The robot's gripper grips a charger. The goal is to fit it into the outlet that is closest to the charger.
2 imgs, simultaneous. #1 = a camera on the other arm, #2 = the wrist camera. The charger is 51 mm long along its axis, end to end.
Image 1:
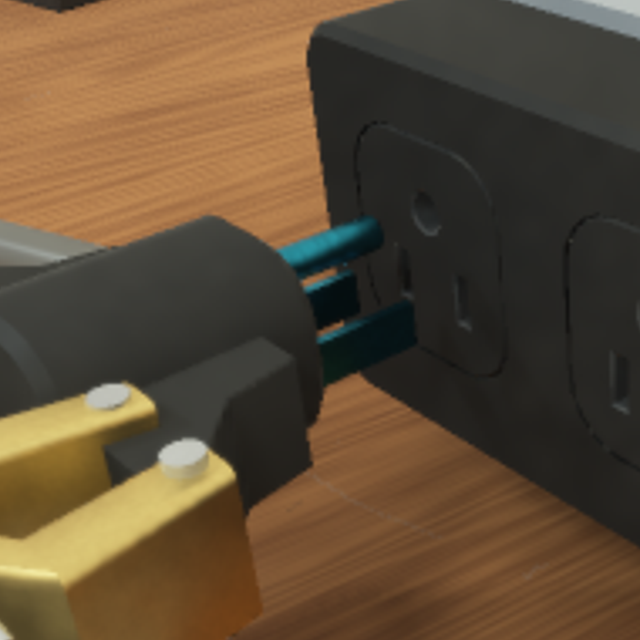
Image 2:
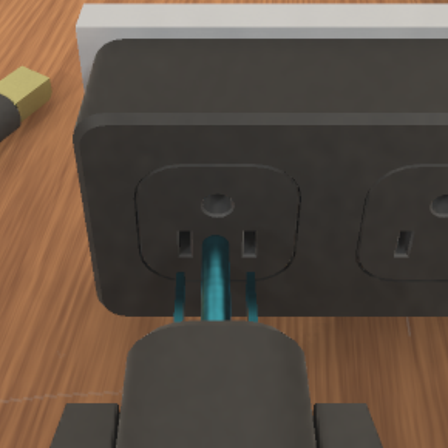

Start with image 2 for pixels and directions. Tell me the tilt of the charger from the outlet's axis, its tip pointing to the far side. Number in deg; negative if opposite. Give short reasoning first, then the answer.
Tip at (215, 263)
20 mm back along its center line: (215, 380)
If it were straight, that would be at (215, 380)
The difference has a component of 0.1 px to the near side
At about 3.6 px/mm, that's 0.1 / 3.6 = 0.0 mm
Its tail end leans asin(0.0 / 20) = 0° that way
Answer: 0
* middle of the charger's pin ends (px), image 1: (380, 271)
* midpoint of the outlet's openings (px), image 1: (428, 253)
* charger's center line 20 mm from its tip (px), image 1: (250, 325)
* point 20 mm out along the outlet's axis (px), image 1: (305, 304)
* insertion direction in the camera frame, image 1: [0.73, -0.39, 0.56]
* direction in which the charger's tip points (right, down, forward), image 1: [0.73, -0.39, 0.57]
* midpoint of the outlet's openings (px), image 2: (217, 226)
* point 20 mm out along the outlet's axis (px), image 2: (217, 329)
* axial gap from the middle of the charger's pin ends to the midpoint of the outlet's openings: 7.9 mm
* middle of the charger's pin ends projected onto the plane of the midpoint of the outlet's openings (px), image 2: (215, 226)
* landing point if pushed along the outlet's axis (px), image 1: (427, 252)
